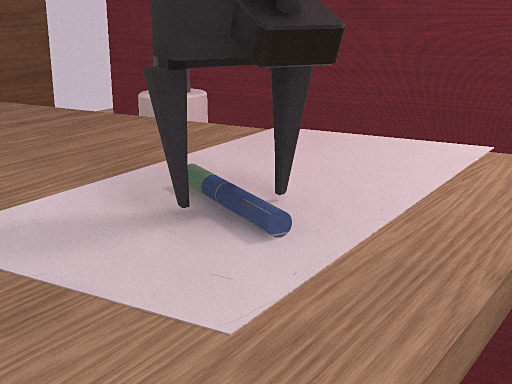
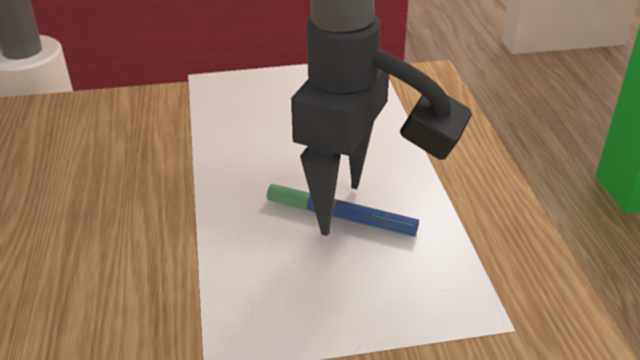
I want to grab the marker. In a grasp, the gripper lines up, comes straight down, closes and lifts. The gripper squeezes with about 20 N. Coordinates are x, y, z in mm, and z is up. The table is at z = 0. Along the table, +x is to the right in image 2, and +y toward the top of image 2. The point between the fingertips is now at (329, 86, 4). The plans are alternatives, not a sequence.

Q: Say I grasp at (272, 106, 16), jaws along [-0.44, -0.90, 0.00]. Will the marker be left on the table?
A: Yes

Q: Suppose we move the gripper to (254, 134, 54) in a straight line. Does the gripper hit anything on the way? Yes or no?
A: No

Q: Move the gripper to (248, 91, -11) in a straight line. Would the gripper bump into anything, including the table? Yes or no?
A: Yes

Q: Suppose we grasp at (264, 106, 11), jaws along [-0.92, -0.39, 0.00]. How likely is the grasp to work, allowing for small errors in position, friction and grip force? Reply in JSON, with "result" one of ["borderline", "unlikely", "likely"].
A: {"result": "unlikely"}

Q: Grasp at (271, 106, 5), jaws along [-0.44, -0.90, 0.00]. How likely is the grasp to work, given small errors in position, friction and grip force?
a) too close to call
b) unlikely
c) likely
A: c

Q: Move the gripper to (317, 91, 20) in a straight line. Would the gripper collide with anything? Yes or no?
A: No
